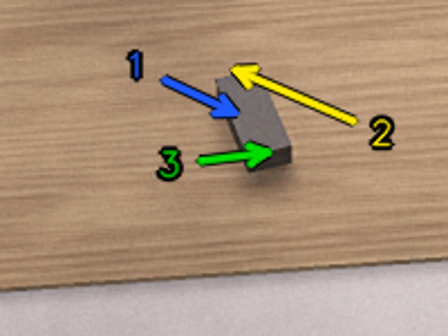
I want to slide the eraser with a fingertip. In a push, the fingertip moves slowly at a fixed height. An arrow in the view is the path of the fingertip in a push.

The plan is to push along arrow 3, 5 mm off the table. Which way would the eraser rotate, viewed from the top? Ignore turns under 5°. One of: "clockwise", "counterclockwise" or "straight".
counterclockwise
